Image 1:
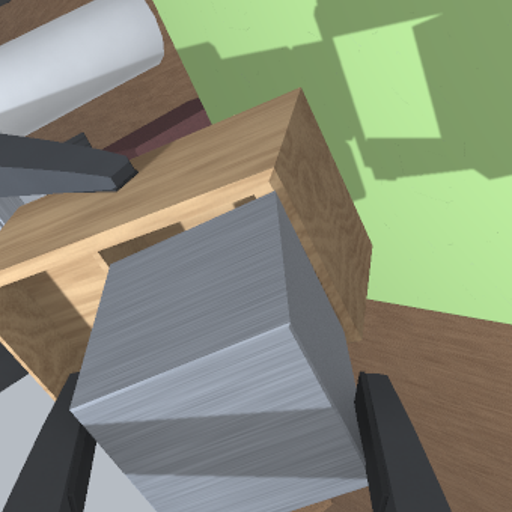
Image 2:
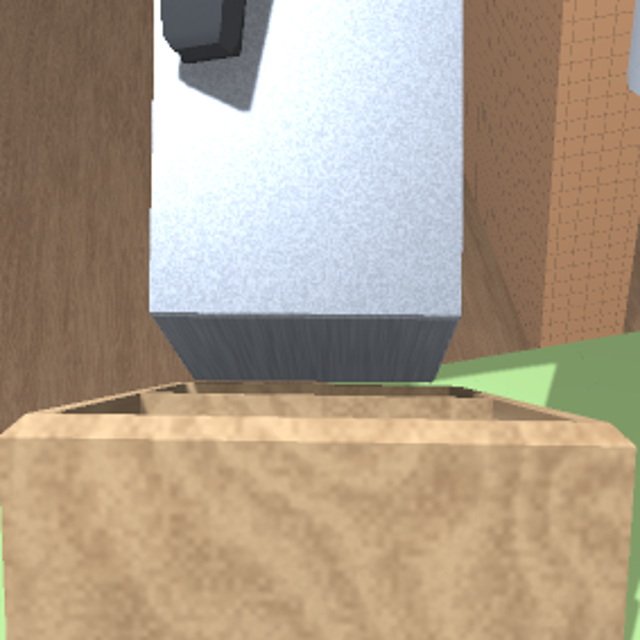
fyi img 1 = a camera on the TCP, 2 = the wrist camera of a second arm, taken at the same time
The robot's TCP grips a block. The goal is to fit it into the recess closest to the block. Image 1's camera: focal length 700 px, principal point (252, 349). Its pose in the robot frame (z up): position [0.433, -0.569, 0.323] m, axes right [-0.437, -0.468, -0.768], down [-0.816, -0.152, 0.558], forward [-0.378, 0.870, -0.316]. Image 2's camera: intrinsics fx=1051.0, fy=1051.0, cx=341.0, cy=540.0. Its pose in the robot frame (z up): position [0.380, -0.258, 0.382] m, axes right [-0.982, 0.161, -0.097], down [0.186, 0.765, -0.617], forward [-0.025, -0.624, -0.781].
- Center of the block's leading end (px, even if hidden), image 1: (231, 298)
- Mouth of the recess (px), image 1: (216, 295)
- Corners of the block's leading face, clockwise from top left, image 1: (113, 264), (274, 192), (341, 329), (196, 385)
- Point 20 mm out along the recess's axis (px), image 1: (199, 342)
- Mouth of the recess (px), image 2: (317, 389)
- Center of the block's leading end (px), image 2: (309, 353)
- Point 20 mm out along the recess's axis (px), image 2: (319, 267)
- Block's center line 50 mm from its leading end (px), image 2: (313, 74)
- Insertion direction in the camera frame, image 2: [-0.02, 0.98, 0.18]
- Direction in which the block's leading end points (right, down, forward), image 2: [-0.01, 1.00, -0.06]
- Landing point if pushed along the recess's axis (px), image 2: (309, 387)
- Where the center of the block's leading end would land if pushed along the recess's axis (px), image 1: (235, 285)

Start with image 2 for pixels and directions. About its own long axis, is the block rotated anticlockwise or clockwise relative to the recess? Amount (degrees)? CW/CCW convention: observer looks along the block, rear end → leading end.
Clockwise, 1°

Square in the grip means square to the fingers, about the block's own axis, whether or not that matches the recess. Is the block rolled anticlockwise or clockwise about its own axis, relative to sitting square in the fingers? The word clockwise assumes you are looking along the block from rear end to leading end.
Anticlockwise

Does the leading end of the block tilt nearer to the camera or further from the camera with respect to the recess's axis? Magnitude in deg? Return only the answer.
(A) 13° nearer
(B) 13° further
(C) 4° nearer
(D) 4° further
A

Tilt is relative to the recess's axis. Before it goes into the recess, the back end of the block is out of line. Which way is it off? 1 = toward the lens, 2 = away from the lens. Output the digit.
2

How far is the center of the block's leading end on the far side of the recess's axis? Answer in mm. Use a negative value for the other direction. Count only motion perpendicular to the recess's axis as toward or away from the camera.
7.2

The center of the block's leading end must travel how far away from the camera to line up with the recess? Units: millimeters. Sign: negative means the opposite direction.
-7.2

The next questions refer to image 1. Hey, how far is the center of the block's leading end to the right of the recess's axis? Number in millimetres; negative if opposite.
4.2

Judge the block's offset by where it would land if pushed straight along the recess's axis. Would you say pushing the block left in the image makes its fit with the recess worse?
No
